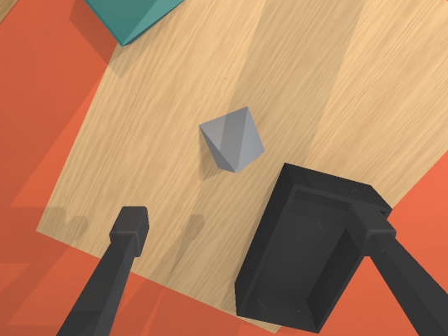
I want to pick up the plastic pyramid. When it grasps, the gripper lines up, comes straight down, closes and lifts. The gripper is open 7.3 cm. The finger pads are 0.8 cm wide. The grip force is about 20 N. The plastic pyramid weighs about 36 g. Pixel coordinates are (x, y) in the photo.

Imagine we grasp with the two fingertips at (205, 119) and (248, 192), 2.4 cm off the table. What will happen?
It's held firmly, and lifts cleanly.
